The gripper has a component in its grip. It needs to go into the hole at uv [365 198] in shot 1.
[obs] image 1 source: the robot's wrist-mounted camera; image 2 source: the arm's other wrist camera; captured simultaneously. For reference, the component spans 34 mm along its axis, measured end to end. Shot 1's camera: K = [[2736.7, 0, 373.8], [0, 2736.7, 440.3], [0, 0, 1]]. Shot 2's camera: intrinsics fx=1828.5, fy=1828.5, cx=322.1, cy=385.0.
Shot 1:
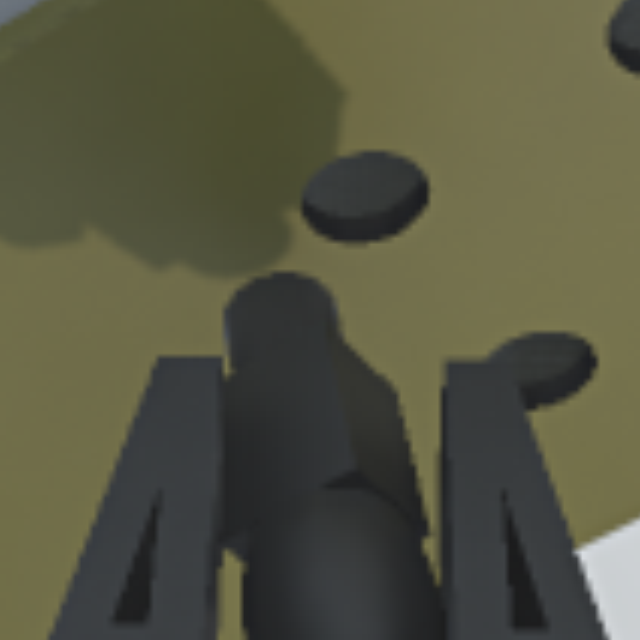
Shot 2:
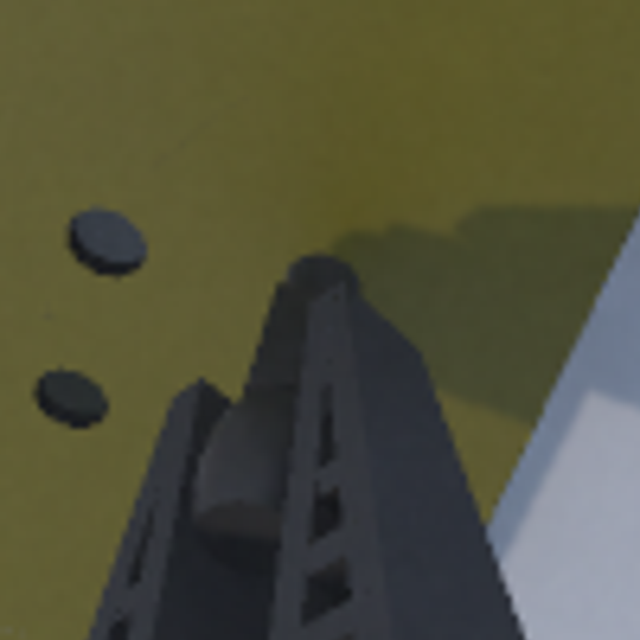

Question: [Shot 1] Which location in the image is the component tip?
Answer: [278, 312]
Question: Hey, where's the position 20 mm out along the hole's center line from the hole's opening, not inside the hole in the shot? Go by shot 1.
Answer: [412, 430]
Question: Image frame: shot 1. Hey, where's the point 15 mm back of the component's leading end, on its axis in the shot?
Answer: [313, 479]
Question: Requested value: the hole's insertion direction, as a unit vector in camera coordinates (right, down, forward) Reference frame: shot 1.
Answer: [-0.15, -0.77, 0.62]
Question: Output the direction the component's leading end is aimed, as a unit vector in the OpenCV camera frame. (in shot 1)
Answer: [-0.17, -0.73, 0.66]
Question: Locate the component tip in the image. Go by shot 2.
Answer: [323, 282]
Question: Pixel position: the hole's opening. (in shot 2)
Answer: [320, 316]
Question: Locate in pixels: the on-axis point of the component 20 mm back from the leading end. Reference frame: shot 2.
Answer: [282, 425]
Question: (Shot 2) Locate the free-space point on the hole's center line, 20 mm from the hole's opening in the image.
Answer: [277, 445]
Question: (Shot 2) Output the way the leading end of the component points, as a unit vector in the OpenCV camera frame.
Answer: [0.19, -0.69, 0.70]
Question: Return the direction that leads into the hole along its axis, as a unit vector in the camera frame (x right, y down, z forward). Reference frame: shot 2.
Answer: [0.21, -0.64, 0.74]
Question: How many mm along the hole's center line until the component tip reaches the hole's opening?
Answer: 4.6 mm
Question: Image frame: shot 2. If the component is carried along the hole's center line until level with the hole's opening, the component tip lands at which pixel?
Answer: [333, 254]
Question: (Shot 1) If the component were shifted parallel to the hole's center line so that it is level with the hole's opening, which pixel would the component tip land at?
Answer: [270, 261]
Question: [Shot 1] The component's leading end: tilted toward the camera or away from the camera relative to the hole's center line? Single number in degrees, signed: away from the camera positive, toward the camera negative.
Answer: 3
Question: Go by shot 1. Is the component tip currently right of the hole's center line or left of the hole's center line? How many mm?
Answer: left, 7.0 mm
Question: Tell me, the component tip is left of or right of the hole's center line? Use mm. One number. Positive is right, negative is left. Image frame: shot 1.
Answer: -7.0
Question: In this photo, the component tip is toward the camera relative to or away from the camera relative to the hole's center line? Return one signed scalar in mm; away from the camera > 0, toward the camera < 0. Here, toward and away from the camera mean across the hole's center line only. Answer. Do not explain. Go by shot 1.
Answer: 4.4
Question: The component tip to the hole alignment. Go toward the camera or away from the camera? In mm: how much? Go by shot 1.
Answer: toward, 4.4 mm
